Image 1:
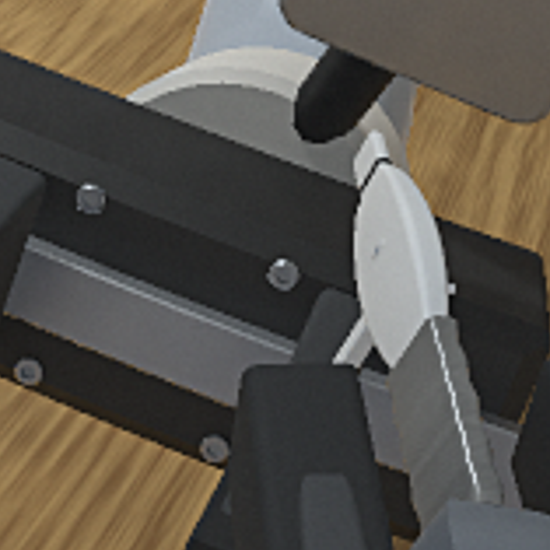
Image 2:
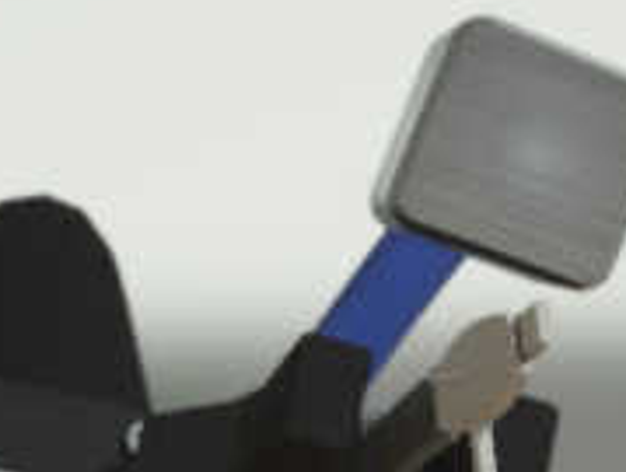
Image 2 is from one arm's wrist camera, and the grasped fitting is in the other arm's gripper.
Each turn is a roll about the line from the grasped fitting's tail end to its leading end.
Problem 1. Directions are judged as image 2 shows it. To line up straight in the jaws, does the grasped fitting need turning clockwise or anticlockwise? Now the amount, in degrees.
clockwise, 17.3°
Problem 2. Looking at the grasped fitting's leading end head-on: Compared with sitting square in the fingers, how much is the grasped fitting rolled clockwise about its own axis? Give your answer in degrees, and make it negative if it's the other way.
-17.3
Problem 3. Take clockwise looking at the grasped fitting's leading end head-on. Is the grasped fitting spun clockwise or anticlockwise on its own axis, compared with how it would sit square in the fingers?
anticlockwise
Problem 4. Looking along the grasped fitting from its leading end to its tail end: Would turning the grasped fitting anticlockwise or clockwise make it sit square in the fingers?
clockwise
